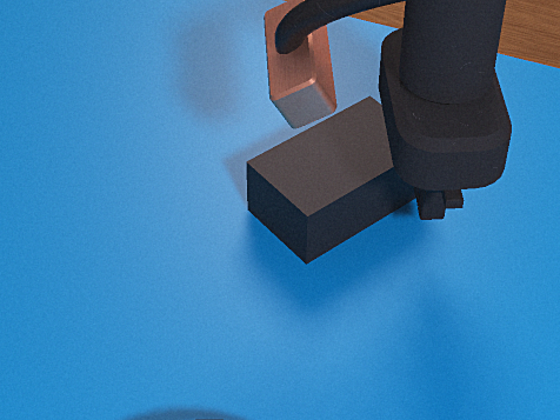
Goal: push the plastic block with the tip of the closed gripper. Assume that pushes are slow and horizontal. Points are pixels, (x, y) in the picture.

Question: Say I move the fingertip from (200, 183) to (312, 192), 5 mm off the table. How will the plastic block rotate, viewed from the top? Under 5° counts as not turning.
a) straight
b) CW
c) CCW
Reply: c
